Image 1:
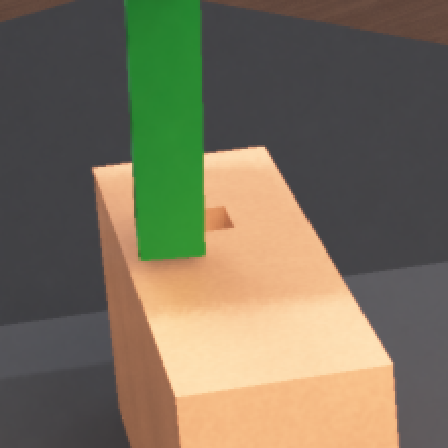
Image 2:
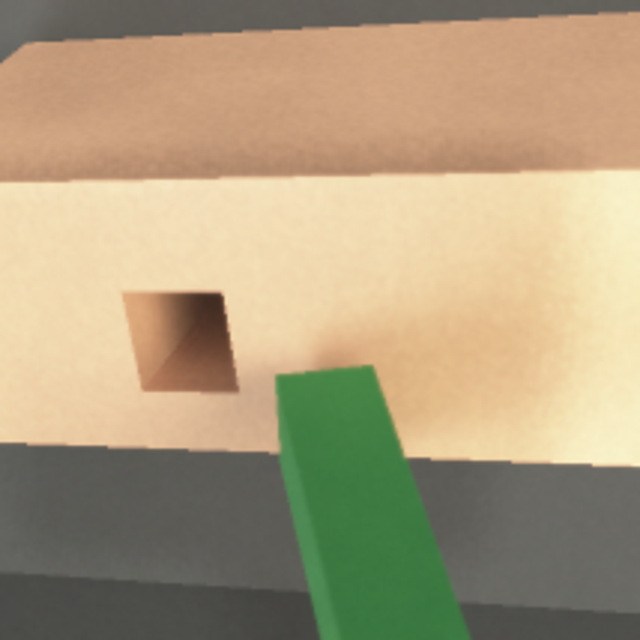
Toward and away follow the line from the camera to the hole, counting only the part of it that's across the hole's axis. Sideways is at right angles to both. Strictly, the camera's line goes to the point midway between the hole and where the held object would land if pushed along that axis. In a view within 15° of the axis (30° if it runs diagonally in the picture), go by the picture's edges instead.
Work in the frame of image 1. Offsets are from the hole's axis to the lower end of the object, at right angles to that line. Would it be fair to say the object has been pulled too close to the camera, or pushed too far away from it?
pulled
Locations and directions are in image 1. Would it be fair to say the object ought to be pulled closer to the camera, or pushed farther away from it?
pushed
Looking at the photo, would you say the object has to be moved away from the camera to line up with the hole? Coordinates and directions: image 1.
Yes
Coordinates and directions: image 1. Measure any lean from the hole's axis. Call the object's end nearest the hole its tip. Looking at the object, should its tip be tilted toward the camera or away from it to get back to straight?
toward
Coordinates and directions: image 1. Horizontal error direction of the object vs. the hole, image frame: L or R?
L
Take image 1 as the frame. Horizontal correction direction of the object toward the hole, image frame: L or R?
R
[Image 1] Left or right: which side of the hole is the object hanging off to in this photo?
left
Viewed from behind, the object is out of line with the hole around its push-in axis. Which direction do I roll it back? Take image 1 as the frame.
Counterclockwise
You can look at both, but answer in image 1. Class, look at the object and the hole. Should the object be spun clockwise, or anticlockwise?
anticlockwise
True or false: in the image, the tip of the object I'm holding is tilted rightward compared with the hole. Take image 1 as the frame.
False
